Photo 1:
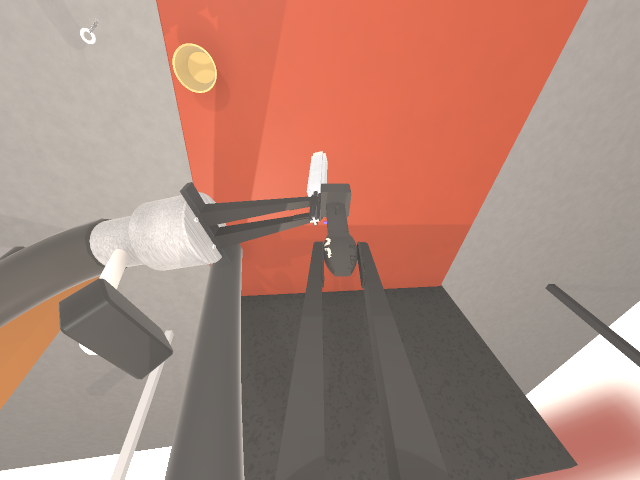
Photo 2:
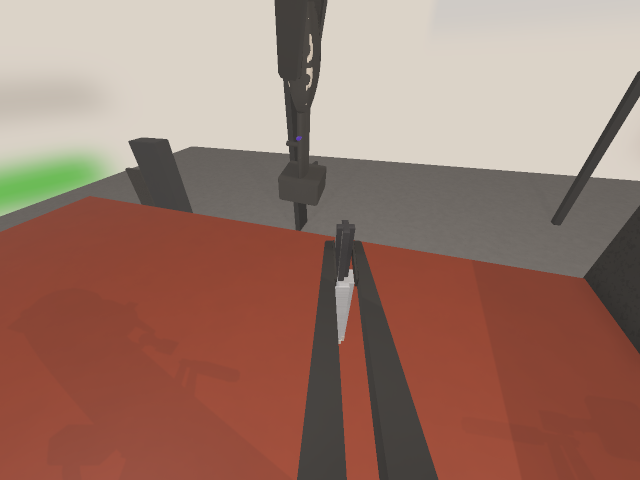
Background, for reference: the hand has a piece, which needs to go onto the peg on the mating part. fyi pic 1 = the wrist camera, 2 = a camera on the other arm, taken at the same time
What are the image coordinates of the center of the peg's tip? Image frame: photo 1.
[314, 221]

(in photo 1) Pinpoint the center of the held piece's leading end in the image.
[334, 195]

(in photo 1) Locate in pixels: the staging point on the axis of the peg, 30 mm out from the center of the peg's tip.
[312, 243]

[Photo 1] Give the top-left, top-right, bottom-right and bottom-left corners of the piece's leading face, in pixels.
[320, 183], [349, 183], [347, 207], [320, 207]

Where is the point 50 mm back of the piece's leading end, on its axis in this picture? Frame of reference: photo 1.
[338, 238]

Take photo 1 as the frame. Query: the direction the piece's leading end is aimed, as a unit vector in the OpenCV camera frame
[0.00, -0.68, 0.73]

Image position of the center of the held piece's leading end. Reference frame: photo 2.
[303, 192]

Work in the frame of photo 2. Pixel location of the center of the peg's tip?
[345, 225]

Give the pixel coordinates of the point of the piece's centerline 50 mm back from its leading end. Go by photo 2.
[304, 95]

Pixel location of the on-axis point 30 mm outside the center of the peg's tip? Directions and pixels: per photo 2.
[351, 175]

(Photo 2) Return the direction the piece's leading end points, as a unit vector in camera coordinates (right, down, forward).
[-0.05, 0.70, 0.71]

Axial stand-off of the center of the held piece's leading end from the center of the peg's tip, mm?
5.3 mm

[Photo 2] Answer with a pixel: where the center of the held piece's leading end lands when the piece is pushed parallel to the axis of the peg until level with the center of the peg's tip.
[303, 199]

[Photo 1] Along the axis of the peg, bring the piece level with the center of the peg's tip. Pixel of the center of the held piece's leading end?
[334, 192]

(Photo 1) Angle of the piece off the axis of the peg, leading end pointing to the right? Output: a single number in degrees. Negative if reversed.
-3

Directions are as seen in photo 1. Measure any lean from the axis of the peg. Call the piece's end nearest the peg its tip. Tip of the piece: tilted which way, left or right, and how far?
3° to the left

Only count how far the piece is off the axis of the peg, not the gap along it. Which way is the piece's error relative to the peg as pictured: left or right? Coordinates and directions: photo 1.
Right

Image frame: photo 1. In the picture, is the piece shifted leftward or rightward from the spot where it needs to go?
It's shifted rightward.

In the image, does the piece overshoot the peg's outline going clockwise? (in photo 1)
Yes.

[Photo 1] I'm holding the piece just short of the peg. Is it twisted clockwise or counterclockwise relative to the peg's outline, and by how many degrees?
Clockwise, 14 degrees.

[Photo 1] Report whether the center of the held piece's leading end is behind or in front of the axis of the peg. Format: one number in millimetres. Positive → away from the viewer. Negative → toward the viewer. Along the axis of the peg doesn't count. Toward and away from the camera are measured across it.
-28.2

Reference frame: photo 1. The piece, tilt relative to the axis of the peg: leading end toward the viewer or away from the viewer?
Toward

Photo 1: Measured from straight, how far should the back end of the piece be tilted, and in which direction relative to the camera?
2°, toward the camera

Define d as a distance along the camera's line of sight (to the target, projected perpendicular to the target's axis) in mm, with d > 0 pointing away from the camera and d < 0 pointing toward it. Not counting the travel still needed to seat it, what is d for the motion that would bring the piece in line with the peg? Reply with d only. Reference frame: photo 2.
-21.2

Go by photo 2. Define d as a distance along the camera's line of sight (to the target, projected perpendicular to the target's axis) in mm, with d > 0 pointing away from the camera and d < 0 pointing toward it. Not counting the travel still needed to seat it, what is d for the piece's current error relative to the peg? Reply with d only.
21.2
